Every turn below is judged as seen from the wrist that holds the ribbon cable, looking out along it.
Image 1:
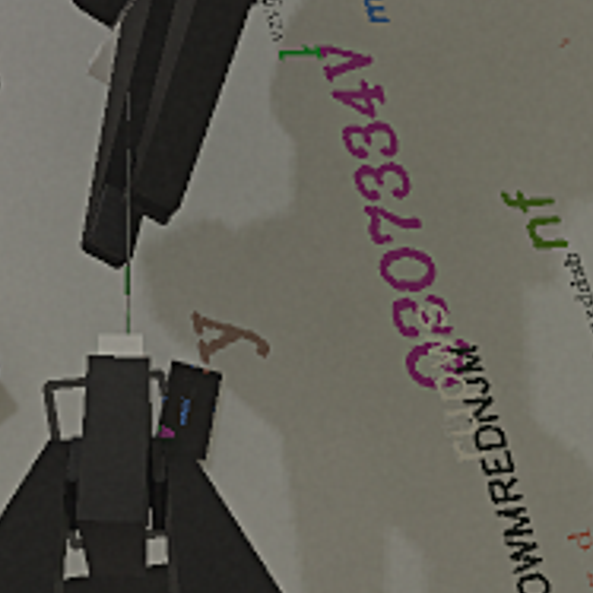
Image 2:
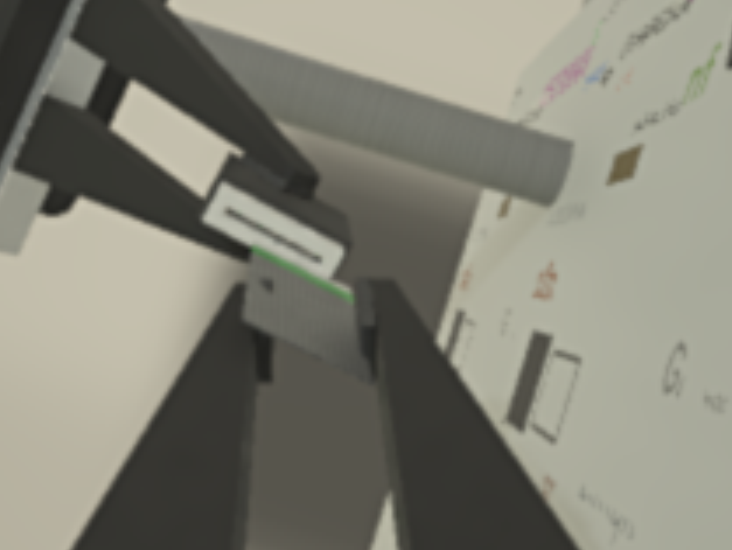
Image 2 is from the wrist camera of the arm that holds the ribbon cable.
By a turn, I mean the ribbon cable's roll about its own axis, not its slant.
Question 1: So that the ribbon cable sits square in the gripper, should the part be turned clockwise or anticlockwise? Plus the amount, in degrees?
30° anticlockwise
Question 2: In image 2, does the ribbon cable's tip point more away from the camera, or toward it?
Away
